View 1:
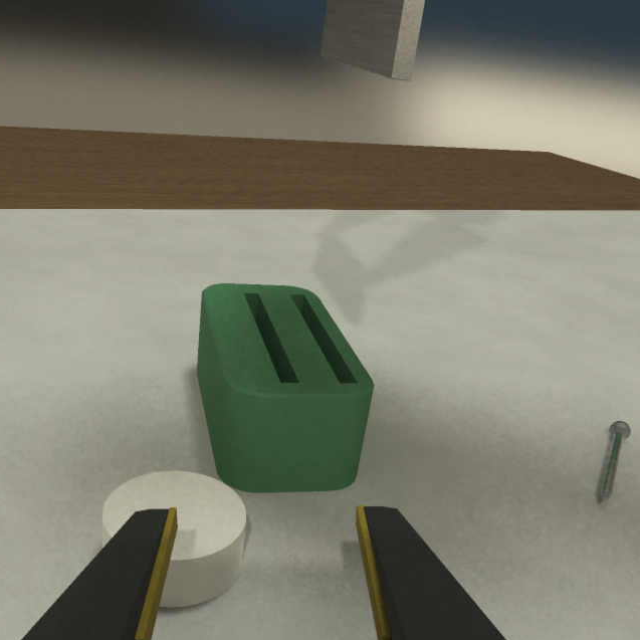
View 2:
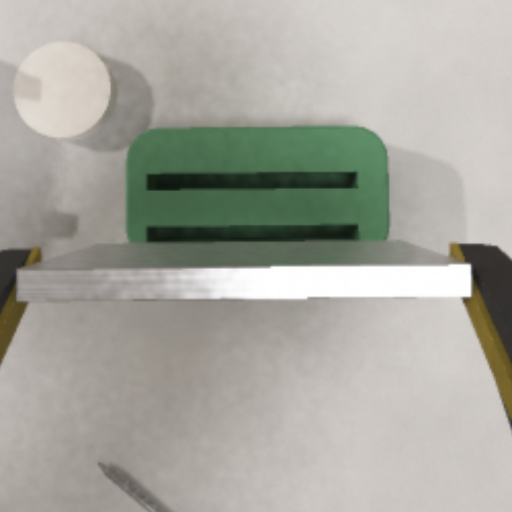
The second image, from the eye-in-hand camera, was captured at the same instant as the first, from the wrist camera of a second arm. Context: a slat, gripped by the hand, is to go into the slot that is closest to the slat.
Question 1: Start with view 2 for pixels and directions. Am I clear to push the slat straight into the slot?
Yes. It's lined up and straight, so guide it straight in.
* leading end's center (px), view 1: [358, 66]
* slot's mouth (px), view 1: [319, 333]
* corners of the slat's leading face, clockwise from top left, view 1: [320, 56], [335, 57], [410, 81], [391, 79]
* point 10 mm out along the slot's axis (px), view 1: [324, 302]
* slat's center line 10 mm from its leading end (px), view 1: [365, 22]
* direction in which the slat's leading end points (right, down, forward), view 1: [-0.11, 0.88, 0.45]
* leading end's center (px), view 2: [249, 252]
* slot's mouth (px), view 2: [252, 233]
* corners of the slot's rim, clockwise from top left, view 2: [146, 226], [358, 224], [359, 241], [146, 243]
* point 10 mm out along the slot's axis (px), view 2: [252, 235]
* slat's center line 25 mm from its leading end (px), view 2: [248, 262]
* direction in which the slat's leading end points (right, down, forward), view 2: [-0.01, 0.11, 0.99]
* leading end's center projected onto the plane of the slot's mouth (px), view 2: [252, 233]
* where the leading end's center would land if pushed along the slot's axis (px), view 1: [319, 333]
